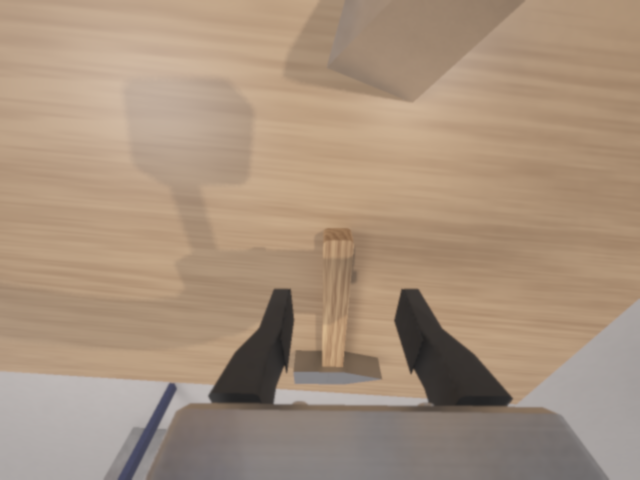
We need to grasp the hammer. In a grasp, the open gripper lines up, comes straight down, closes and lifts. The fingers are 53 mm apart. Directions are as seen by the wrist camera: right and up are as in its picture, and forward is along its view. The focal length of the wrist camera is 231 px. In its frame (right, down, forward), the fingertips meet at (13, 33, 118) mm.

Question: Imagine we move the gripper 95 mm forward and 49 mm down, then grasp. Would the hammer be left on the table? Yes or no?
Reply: No

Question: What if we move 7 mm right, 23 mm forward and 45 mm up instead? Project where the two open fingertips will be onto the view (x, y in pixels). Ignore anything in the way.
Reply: (308, 220) and (396, 220)

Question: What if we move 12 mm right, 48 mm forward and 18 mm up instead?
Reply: (317, 261) and (391, 261)

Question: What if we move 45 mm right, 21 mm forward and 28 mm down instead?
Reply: (372, 341) and (461, 341)

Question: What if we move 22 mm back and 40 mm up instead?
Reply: (286, 222) and (415, 222)
